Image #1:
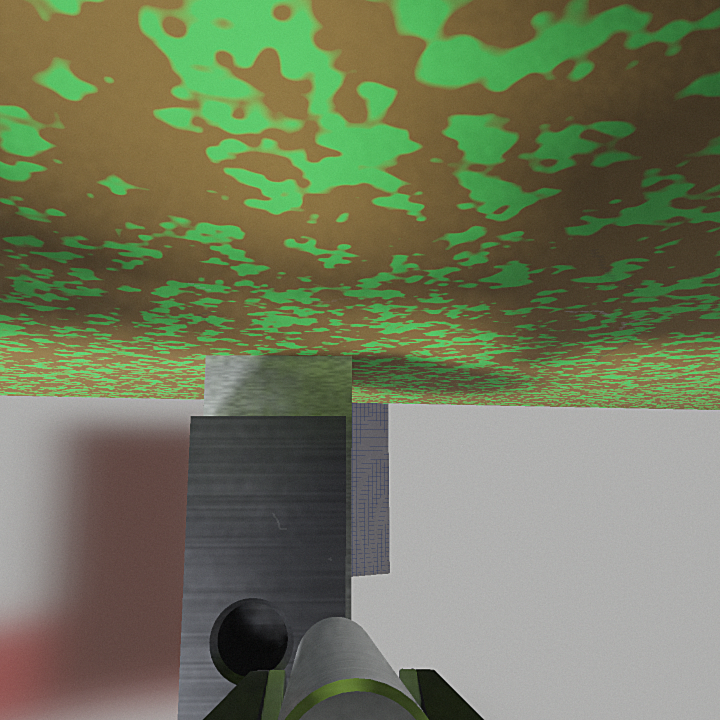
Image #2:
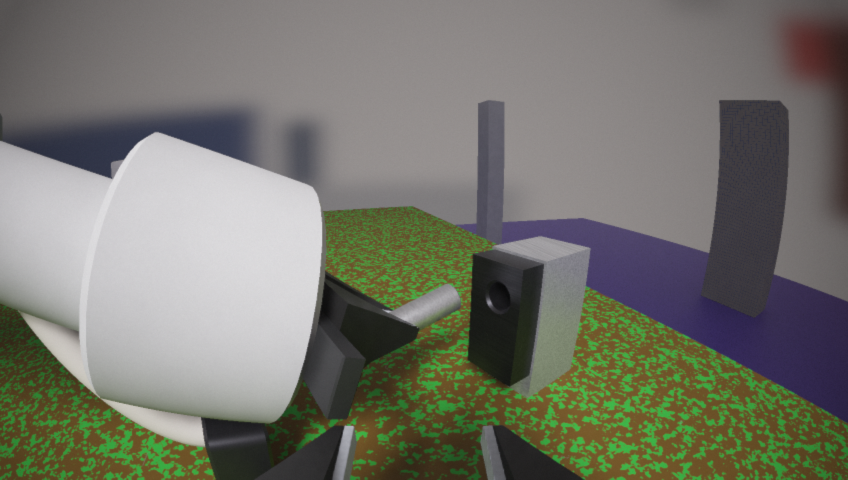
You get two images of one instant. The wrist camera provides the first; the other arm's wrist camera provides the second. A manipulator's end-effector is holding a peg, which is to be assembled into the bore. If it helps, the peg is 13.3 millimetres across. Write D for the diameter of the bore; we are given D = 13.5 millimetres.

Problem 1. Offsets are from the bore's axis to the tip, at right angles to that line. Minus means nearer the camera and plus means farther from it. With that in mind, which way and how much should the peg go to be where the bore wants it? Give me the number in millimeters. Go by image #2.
-15 mm

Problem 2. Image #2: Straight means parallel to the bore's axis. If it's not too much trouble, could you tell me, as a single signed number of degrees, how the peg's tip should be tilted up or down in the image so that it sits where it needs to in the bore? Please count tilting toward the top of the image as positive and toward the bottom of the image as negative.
-10°

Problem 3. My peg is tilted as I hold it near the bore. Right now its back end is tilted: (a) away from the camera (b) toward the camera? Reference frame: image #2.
a

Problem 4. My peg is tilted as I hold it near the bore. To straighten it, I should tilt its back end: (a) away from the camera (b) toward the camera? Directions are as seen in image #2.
b

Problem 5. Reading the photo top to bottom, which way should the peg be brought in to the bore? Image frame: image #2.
Toward the bottom

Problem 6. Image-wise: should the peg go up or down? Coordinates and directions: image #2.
Down
